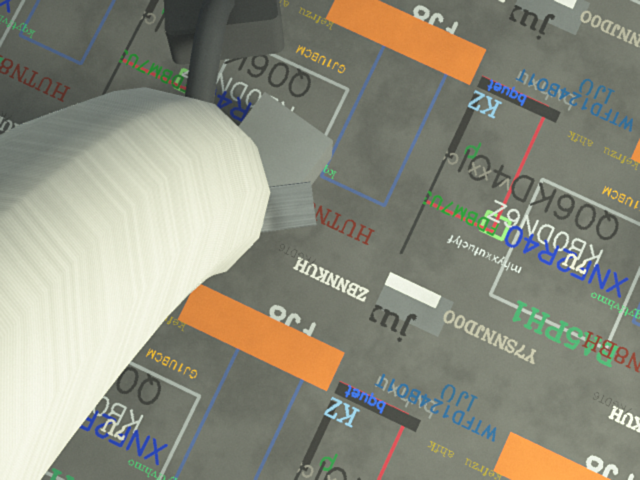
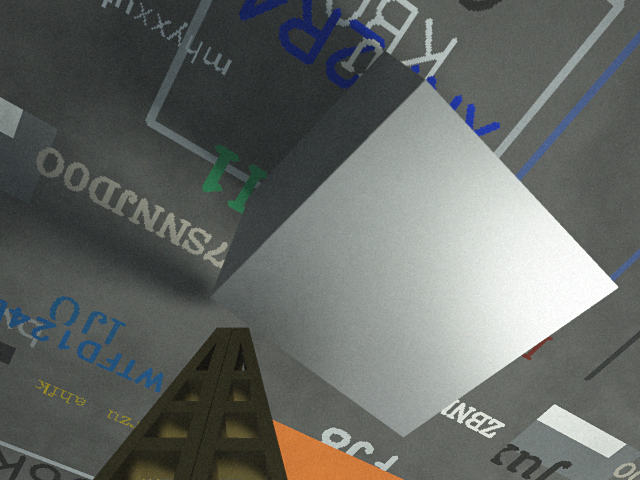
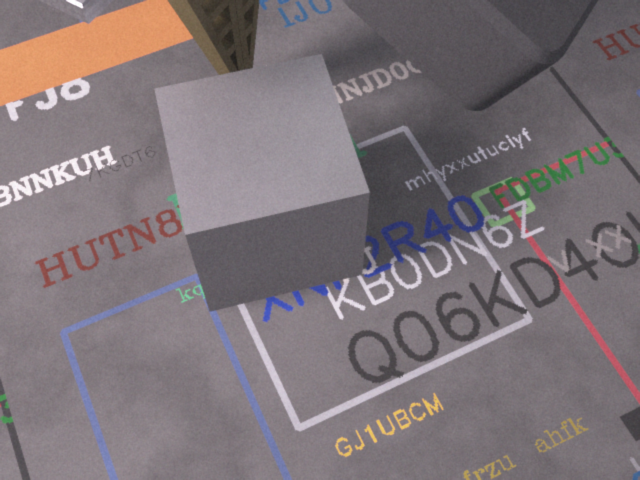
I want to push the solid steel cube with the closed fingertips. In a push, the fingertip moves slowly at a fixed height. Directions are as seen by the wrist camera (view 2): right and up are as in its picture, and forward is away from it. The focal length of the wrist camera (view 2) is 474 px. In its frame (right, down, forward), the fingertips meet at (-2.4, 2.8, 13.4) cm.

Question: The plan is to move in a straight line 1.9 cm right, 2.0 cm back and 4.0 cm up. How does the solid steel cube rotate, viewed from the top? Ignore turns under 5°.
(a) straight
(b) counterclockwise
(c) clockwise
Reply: c

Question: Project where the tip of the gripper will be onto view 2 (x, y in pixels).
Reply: (297, 186)

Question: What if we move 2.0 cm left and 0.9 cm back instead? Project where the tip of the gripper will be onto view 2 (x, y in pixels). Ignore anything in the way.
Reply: (149, 344)

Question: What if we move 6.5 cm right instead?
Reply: (463, 337)

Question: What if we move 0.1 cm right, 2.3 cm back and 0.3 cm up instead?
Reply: (220, 346)
